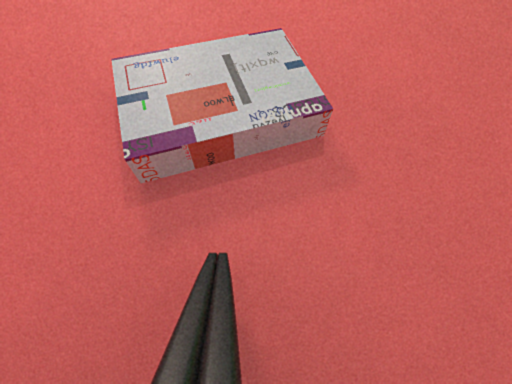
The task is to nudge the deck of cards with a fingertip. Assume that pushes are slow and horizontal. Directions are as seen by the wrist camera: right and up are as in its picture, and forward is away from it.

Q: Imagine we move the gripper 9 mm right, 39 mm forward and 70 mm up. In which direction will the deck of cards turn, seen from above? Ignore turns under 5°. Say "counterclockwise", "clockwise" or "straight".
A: counterclockwise

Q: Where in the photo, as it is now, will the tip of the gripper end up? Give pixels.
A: (248, 92)

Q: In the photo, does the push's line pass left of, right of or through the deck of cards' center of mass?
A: Right of it
